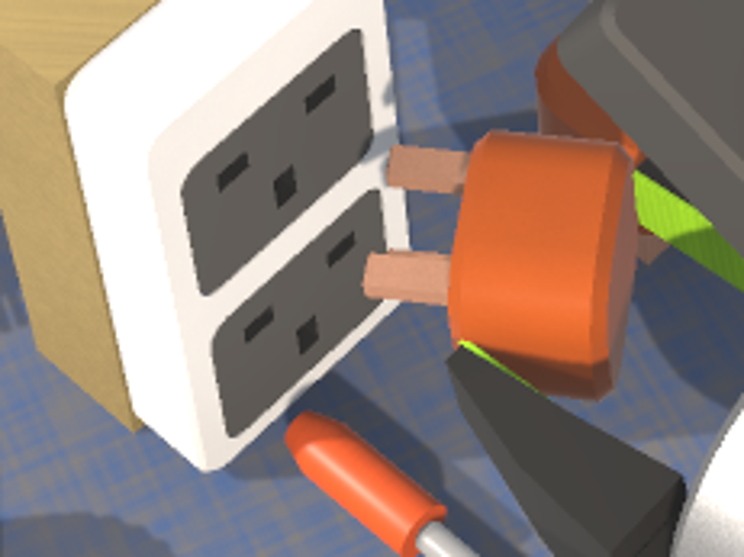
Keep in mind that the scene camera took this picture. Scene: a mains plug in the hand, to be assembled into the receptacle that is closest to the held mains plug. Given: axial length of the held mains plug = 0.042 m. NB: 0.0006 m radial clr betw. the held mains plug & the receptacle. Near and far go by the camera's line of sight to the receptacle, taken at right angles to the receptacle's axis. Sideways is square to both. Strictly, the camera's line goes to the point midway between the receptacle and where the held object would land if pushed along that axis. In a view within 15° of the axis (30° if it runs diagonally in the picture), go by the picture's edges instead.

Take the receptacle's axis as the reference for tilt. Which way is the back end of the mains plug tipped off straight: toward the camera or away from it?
The back end is tipped away from the camera.
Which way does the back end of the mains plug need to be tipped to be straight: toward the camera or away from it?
The back end needs to be tipped toward the camera.
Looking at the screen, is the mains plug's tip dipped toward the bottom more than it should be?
Yes
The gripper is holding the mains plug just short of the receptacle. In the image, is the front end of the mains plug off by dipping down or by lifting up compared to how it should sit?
down
